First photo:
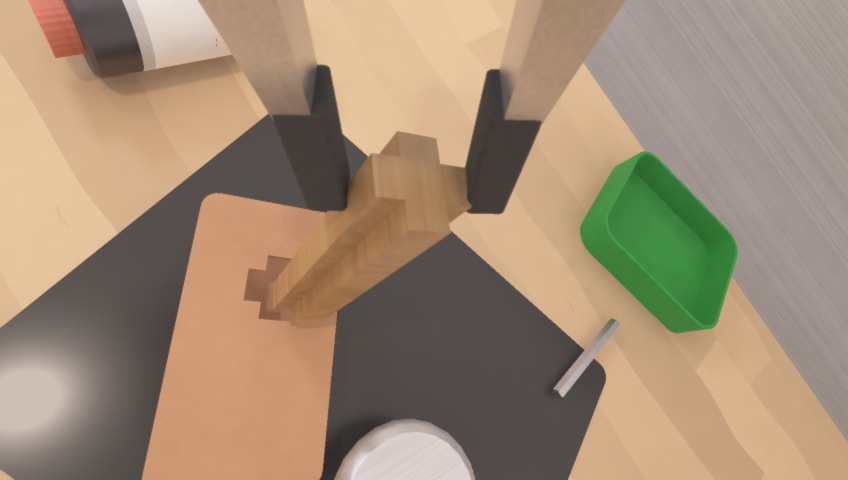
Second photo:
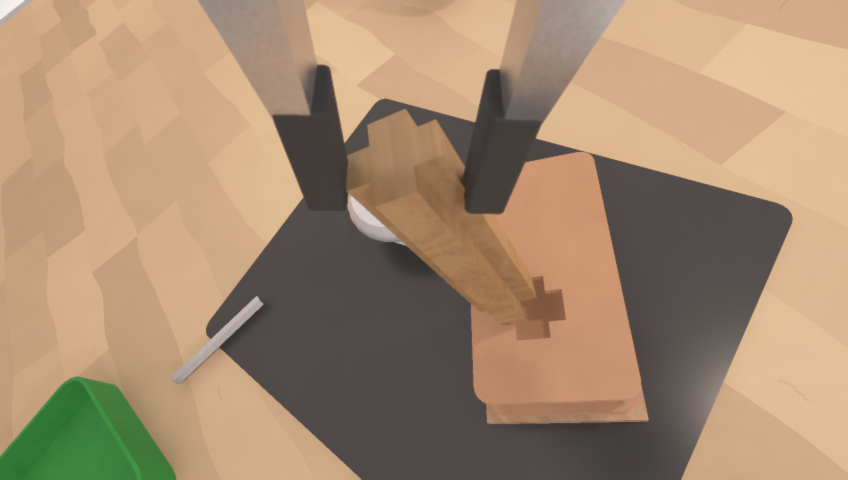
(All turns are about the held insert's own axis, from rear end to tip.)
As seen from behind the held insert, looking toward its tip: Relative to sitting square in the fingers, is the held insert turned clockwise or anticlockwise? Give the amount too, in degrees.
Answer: anticlockwise, 8 degrees
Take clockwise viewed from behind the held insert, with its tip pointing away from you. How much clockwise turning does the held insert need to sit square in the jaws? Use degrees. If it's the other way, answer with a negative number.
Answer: 8
